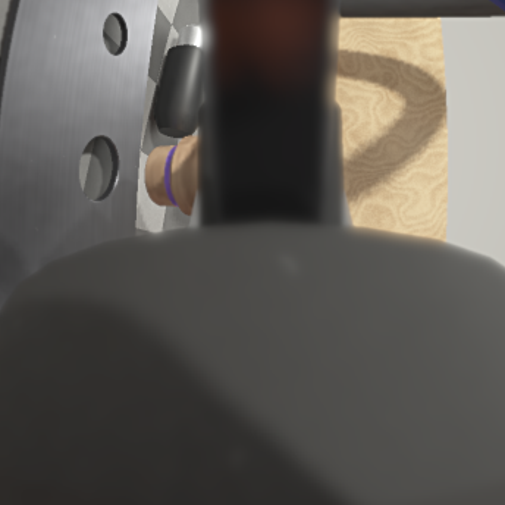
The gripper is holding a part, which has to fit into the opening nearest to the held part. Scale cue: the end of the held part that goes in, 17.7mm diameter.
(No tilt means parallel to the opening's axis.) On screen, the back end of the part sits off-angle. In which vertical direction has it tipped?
Up
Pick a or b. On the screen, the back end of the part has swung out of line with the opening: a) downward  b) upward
b
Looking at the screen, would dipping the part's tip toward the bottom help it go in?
No
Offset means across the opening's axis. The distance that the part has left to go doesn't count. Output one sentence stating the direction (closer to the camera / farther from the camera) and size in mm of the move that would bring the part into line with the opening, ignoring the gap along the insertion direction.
Move it 3.4 mm closer to the camera.
